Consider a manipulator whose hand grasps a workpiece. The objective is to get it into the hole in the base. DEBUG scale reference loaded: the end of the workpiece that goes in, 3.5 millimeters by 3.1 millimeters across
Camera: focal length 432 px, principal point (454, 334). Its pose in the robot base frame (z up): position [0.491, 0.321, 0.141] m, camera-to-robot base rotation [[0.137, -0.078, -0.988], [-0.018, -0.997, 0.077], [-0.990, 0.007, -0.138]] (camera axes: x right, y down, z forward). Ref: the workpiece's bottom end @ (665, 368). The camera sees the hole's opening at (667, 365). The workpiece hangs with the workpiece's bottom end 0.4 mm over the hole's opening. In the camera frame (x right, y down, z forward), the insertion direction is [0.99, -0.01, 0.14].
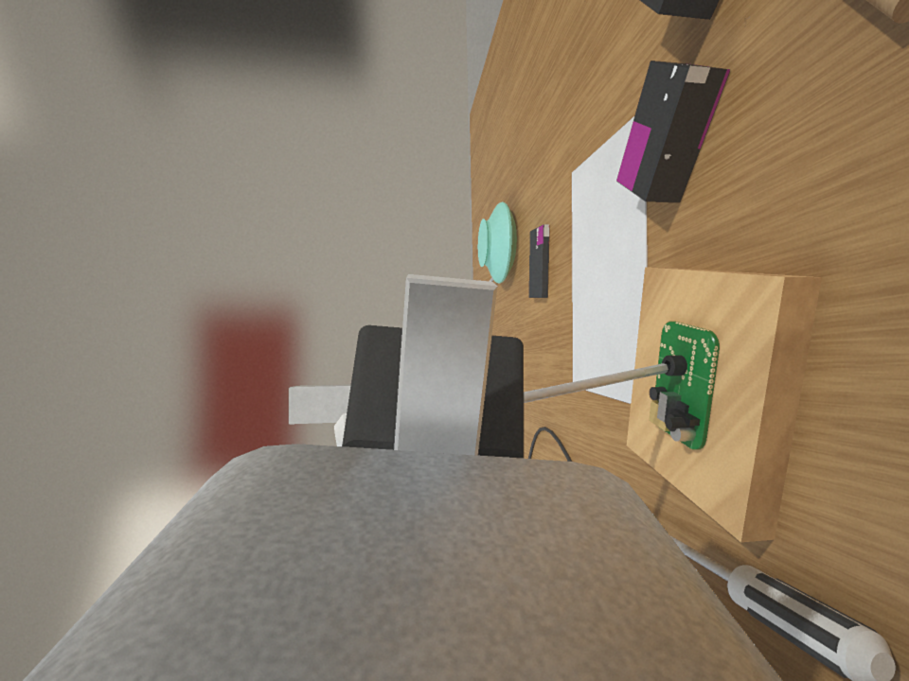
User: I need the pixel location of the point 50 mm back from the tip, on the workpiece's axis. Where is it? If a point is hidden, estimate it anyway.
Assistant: (541, 394)

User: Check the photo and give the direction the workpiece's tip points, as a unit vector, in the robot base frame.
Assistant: [-0.11, 0.16, -0.98]

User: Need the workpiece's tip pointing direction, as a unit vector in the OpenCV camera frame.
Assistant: [0.95, -0.15, 0.26]

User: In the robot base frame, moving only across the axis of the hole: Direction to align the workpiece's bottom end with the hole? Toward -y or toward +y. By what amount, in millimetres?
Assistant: +y, 0.8 mm

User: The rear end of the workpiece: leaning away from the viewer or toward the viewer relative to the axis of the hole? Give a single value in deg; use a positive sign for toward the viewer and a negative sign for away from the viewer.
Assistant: 6.3

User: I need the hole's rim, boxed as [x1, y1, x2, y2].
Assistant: [663, 360, 670, 371]

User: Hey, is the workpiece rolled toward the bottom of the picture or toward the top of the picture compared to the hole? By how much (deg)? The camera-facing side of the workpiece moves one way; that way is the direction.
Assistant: Can't tell exactly from this view: probably between 6.0° up and 33.0° down. A closer look or another angle would help.

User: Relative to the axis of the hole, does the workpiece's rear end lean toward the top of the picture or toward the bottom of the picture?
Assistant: down

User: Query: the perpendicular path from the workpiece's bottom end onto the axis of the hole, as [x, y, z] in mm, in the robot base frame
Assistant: [0.8, 0.8, 0.0]

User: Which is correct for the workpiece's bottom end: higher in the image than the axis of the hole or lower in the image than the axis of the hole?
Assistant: lower

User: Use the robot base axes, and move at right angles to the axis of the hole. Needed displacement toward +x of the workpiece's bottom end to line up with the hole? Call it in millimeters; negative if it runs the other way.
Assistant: 0.8

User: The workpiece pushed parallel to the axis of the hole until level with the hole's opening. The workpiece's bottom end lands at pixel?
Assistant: (666, 367)
